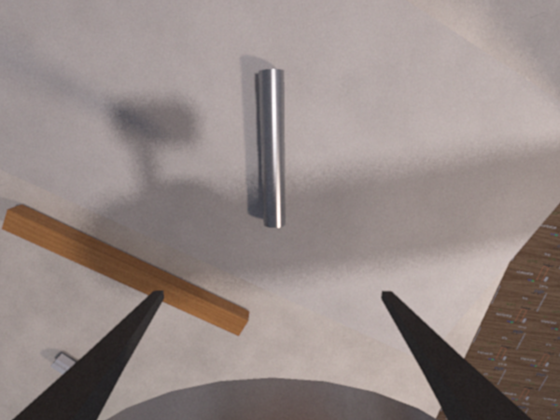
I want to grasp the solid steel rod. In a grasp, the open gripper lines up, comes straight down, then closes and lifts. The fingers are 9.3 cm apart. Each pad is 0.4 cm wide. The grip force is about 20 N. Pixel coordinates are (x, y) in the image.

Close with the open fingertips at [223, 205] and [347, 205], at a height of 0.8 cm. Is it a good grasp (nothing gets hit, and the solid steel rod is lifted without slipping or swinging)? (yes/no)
yes
